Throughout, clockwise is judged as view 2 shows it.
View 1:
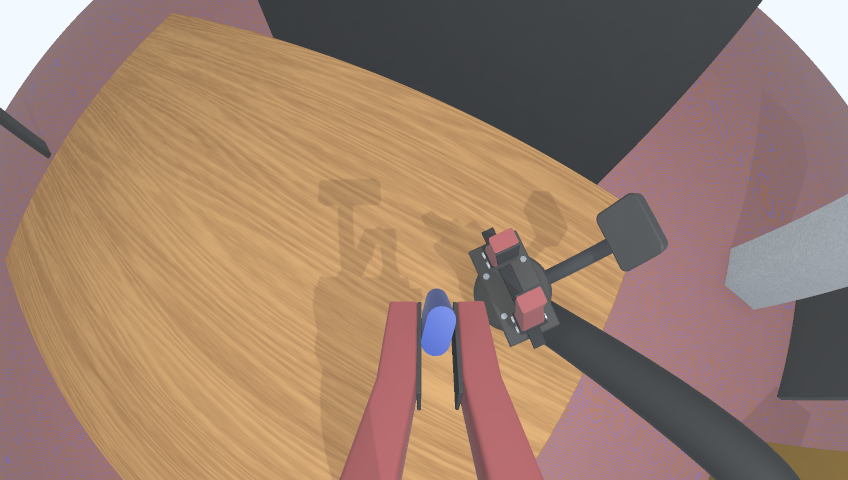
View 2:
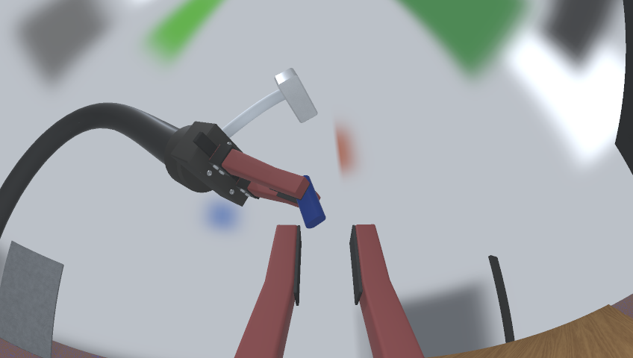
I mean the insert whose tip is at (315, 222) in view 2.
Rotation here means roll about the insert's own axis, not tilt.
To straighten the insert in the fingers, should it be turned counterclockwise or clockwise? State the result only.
Clockwise
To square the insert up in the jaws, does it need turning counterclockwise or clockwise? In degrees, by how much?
Clockwise, 14°
